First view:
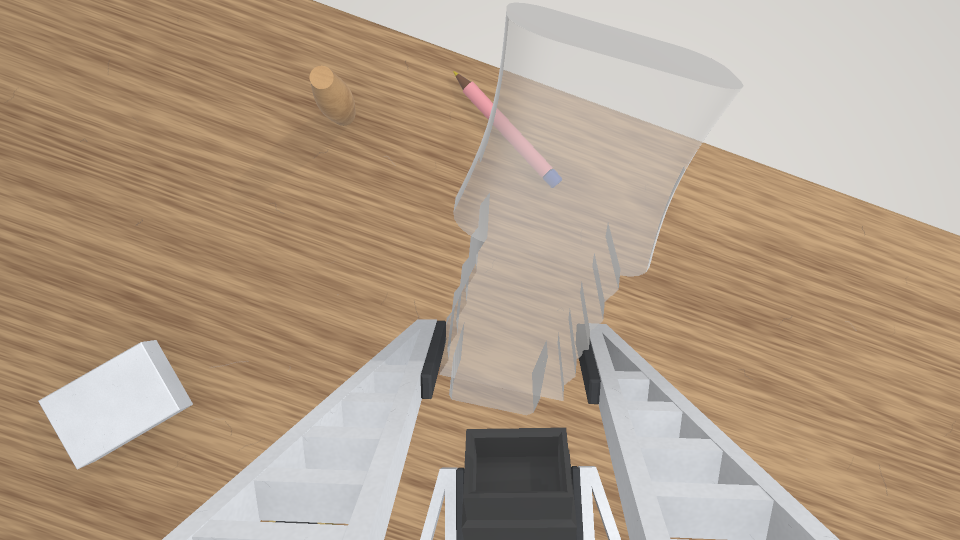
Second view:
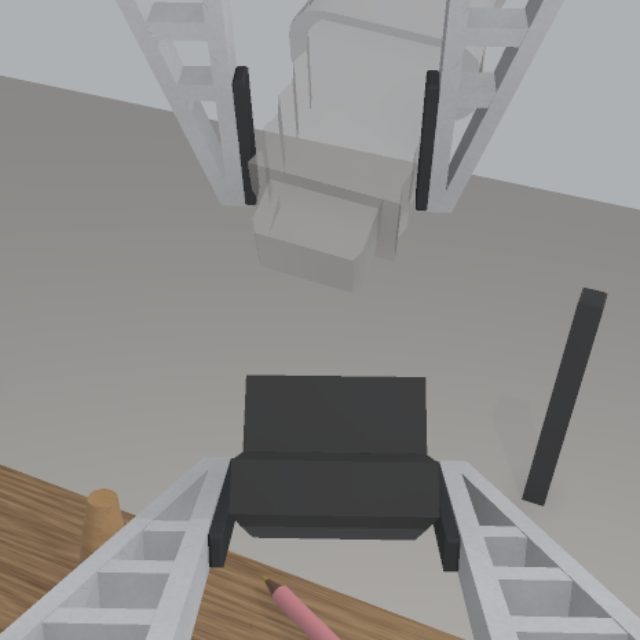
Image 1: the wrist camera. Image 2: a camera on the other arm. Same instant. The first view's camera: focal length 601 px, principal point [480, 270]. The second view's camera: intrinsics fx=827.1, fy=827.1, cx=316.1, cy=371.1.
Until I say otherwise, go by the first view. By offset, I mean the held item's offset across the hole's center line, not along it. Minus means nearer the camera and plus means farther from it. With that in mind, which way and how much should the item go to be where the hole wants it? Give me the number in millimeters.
-5.1 mm

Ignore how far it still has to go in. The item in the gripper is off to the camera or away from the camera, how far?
Away from the camera, 5.1 mm.

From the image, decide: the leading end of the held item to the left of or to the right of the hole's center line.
Left

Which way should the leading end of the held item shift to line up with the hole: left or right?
Right

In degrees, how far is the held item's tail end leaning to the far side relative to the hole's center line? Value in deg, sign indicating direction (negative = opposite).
+6

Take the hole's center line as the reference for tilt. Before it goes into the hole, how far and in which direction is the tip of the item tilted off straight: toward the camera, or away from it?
6° toward the camera

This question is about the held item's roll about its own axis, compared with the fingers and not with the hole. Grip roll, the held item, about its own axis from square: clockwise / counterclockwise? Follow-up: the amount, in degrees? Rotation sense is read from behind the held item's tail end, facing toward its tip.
Counterclockwise, 1°

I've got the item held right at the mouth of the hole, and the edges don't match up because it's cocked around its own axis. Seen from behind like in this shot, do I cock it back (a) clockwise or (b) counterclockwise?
b

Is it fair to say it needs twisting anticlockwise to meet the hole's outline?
Yes

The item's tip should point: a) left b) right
b

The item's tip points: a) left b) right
a

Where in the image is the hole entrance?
[516, 461]

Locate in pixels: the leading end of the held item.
[490, 389]

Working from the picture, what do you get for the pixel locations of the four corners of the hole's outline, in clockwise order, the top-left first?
[474, 435], [558, 434], [563, 488], [472, 489]

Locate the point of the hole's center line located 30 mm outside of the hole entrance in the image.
[514, 395]

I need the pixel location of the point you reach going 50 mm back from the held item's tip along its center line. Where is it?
[553, 226]

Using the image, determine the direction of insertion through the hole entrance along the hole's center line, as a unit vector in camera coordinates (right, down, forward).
[0.06, 0.74, 0.67]

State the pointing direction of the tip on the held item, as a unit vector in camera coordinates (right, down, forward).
[-0.25, 0.79, 0.57]

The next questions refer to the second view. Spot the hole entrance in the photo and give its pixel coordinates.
[335, 392]

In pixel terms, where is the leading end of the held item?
[304, 263]

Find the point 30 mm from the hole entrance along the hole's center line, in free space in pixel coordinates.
[337, 233]

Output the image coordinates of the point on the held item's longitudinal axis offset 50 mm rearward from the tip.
[384, 65]

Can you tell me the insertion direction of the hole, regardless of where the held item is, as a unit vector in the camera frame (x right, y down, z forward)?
[-0.02, 0.96, -0.28]

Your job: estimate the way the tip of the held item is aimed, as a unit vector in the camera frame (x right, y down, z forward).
[-0.33, 0.87, -0.36]

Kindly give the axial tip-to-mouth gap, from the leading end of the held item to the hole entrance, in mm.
26.2 mm

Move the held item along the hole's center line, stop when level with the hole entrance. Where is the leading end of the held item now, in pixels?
[301, 399]

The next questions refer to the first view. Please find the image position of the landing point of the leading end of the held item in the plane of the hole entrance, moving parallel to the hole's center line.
[494, 446]
